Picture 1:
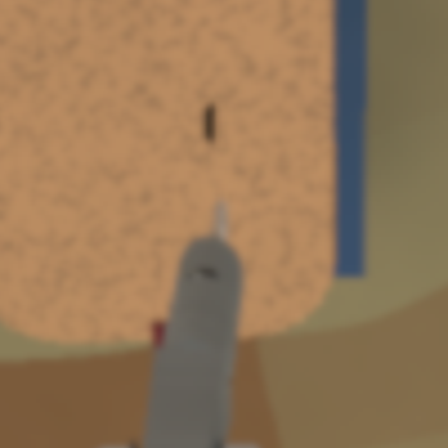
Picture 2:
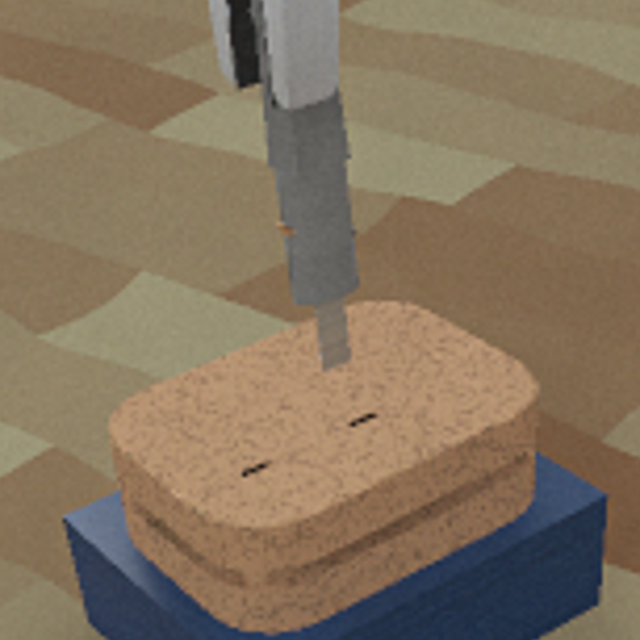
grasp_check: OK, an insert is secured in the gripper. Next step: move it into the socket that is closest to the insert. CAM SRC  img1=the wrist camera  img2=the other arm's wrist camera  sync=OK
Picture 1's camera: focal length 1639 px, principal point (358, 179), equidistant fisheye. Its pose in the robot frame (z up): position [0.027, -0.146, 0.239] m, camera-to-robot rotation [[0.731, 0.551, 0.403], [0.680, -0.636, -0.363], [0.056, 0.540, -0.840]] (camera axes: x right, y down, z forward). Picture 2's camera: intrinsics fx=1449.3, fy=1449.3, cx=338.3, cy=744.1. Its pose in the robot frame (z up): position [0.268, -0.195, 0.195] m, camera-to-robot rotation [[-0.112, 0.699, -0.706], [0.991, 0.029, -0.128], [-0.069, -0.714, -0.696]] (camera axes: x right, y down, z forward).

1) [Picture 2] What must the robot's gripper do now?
Tilt the insert's back end 3 degrees right and 4 degrees toward the camera, pivoting on its leading end. Shift the insert 3.4 mm right and 3.9 mm away from the camera. Then slide it straight in.
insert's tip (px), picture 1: (221, 216)
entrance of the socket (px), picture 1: (209, 123)
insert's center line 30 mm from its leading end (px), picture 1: (191, 397)
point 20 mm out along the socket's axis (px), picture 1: (205, 224)
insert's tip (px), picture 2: (335, 365)
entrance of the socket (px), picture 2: (363, 419)
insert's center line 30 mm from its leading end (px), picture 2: (307, 144)
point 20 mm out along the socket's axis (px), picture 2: (354, 291)
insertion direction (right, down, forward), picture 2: [0.07, 0.71, 0.70]
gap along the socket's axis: 11.2 mm
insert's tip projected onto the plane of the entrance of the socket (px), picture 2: (341, 435)
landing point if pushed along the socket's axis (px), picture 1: (222, 160)
